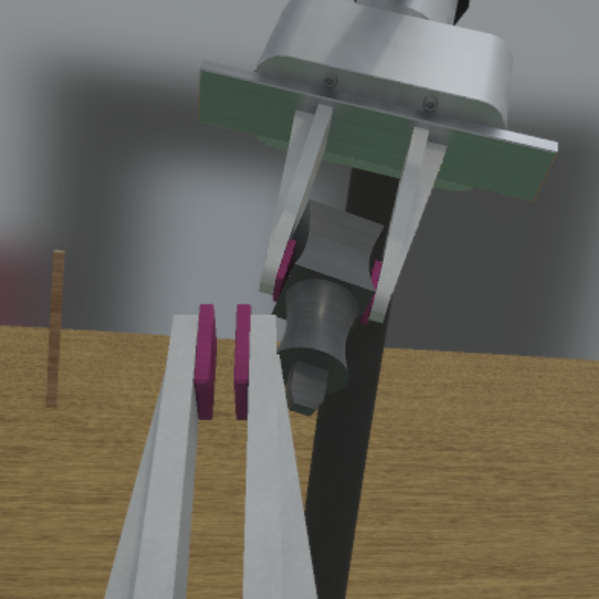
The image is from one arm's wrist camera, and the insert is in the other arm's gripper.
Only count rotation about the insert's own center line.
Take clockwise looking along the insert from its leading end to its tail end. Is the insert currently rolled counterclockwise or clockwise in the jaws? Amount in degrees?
Clockwise, 11°
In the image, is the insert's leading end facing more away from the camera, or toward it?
Toward
